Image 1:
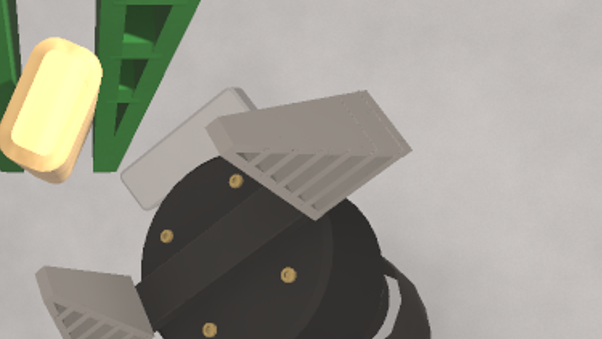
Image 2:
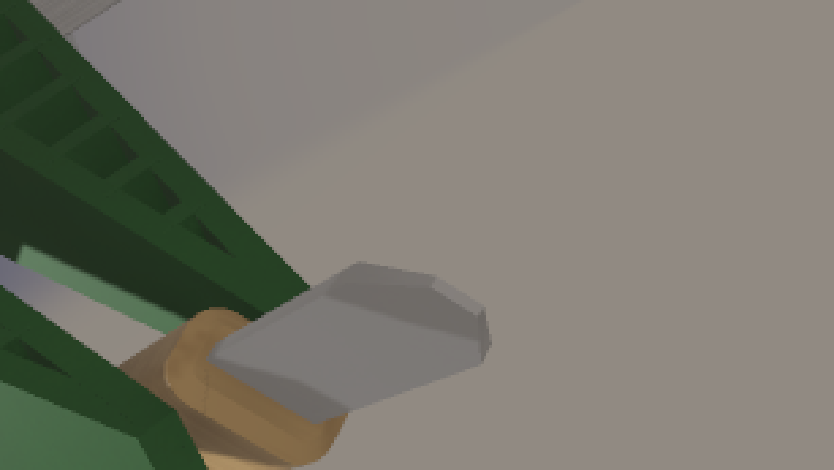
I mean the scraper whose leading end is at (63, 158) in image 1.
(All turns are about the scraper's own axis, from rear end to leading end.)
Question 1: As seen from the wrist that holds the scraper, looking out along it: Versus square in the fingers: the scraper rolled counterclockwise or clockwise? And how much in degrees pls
Clockwise, 23°
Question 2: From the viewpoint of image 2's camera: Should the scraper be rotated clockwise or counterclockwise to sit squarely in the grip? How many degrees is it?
Clockwise, 23°
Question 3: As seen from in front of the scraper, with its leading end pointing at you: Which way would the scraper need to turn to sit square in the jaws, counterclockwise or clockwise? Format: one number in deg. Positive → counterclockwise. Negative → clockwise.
-23
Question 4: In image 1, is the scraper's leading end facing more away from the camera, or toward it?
Away
